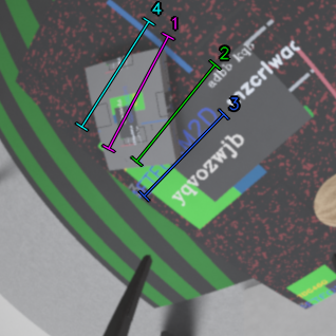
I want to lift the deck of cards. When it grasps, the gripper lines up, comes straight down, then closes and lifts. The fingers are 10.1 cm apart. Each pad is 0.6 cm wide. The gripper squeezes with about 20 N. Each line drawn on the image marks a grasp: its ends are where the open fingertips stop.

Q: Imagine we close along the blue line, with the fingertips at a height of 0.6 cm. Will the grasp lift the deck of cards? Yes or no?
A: No
